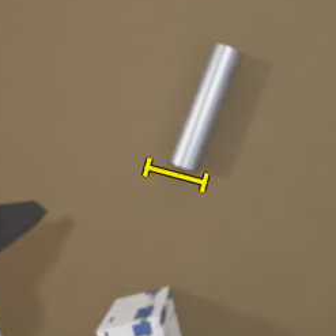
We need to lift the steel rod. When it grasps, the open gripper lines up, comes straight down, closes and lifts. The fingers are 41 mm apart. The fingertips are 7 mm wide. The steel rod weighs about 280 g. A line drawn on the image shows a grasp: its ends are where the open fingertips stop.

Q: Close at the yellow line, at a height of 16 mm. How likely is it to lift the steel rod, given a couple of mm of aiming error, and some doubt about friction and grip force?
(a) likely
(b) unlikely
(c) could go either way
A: b
